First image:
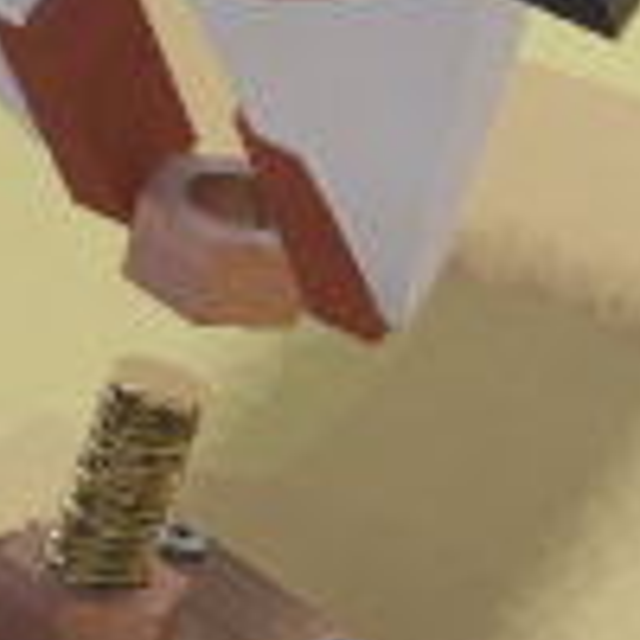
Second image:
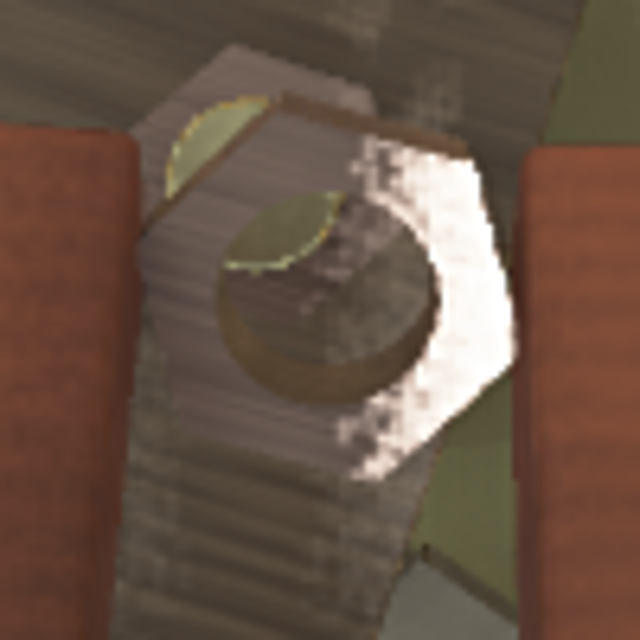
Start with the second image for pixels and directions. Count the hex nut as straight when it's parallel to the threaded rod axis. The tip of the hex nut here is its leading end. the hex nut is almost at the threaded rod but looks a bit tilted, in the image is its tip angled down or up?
its tip is angled up.
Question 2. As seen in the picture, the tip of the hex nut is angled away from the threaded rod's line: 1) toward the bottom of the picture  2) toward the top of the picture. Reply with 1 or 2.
2
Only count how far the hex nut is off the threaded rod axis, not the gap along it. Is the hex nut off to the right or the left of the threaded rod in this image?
The right
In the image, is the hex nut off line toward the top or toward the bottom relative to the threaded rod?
Toward the bottom
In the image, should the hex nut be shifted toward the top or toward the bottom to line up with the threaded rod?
Toward the top
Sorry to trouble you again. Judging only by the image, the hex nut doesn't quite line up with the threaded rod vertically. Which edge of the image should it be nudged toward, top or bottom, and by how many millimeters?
Top, 3 mm
